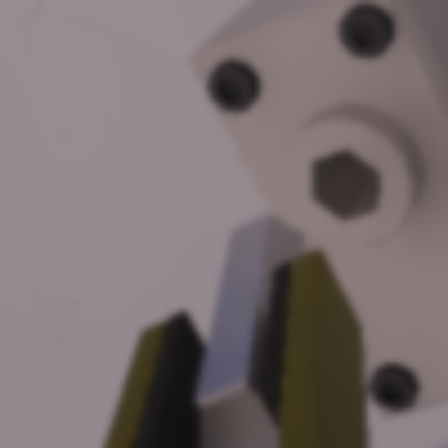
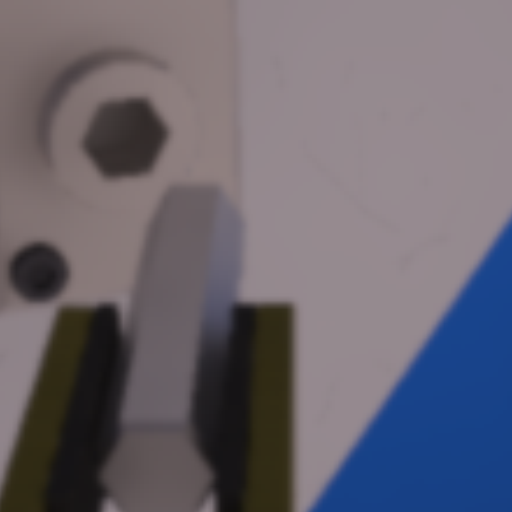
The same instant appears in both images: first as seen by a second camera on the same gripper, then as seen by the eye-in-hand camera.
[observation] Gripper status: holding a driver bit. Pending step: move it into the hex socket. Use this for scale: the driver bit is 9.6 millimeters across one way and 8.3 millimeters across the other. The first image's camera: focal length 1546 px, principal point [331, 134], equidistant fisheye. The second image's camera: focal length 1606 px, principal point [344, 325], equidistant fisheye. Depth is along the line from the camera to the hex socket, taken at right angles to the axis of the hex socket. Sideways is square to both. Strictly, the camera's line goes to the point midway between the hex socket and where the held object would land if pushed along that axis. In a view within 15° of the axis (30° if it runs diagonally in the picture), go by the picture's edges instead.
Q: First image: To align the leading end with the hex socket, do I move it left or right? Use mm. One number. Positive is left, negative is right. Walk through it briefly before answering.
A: Leading end at [267, 251], hex socket at [345, 185]
Gap along the axis ≈ 21.8 mm
Pushed straight in, it lands at [326, 173]
Its miss has a component of 22.5 px left
Scale that way ≈ 8.03 px/mm
Offset = 22.5 / 8.03 = 2.8 mm
So: -2.8
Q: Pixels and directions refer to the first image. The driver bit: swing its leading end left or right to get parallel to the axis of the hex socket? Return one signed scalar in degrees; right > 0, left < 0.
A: 9
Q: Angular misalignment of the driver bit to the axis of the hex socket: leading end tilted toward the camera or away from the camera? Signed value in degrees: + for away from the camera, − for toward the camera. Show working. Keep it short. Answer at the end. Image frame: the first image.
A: Leading end at [267, 251]
30 mm back along its center line: [254, 349]
If it were straight, that would be at [163, 388]
The difference has a component of 74.0 px toward the camera
At about 8.16 px/mm, that's 74.0 / 8.16 = 9.1 mm
Its rear end leans asin(9.1 / 30) = 18° that way, so its leading end points away from the camera
So: 18
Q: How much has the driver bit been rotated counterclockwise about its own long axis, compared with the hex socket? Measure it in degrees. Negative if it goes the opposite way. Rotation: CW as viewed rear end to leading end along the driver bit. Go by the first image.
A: 0
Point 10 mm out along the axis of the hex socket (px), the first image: [320, 220]
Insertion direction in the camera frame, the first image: [0.30, -0.38, 0.88]
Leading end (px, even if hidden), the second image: [196, 221]
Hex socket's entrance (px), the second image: [125, 138]
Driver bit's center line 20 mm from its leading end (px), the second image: [183, 306]
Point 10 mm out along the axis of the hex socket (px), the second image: [149, 165]
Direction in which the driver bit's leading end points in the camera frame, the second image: [-0.02, -0.43, 0.90]
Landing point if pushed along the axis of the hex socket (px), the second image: [141, 156]
